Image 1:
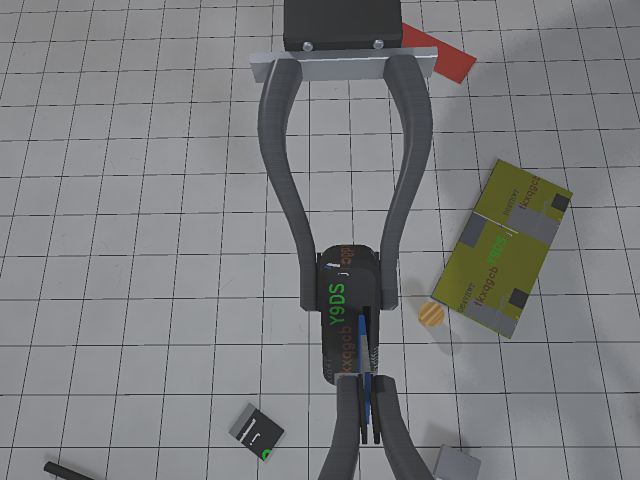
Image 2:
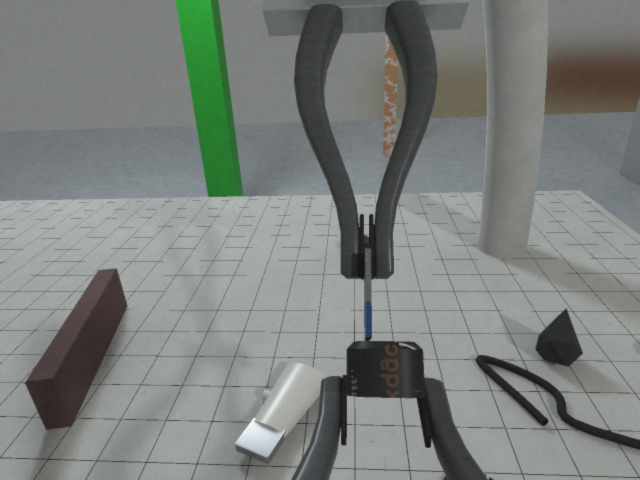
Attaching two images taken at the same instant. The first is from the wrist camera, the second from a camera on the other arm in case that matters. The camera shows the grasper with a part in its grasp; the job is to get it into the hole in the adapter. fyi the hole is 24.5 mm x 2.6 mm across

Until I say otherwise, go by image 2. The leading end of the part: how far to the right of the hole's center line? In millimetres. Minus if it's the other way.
2.1
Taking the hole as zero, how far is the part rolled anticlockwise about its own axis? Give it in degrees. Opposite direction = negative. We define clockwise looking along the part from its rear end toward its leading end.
0
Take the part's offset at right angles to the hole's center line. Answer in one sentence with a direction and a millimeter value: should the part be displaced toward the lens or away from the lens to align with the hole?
It should be displaced 2.0 mm toward the lens.
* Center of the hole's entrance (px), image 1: (366, 332)
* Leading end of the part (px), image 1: (361, 339)
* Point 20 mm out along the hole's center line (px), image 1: (370, 366)
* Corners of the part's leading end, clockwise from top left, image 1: (358, 314), (364, 314), (363, 363), (358, 363)
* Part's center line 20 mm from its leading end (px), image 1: (364, 374)
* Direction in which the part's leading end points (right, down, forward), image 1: [0.02, -0.42, 0.91]
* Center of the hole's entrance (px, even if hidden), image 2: (362, 345)
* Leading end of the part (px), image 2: (368, 339)
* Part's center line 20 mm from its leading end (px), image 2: (367, 286)
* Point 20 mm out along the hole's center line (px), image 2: (361, 290)
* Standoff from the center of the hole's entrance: 2.1 mm
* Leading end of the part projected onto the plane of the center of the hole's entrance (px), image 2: (368, 345)
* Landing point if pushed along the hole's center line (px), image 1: (360, 336)
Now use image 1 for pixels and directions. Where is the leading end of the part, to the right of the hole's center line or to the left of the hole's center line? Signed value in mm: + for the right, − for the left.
-2.3
